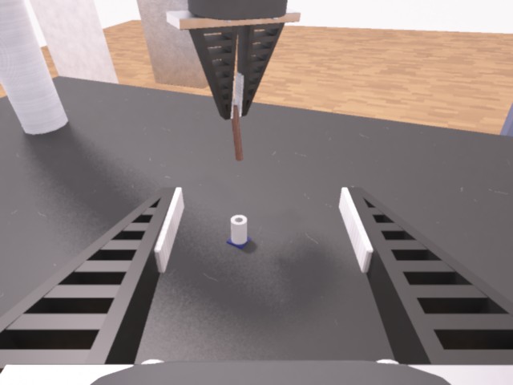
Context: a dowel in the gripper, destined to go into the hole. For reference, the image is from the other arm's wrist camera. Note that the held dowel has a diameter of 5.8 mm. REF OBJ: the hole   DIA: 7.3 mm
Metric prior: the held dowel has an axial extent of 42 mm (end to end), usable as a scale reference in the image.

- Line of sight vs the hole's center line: 54.8°
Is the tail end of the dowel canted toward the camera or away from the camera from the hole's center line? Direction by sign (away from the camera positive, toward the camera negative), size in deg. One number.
9.0
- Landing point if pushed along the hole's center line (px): (240, 215)
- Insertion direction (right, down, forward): [-0.01, 0.85, 0.52]
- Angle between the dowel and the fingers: 18.9°
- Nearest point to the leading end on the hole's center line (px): (237, 163)
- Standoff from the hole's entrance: 5.28 cm
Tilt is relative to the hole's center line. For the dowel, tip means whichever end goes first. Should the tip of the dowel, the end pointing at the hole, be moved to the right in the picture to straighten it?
No
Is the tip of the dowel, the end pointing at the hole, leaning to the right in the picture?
Yes
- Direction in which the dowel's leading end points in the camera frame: [0.09, 0.92, 0.39]
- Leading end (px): (239, 160)
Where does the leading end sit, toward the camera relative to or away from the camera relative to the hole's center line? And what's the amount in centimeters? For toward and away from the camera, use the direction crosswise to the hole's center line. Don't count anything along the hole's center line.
0.69 cm away
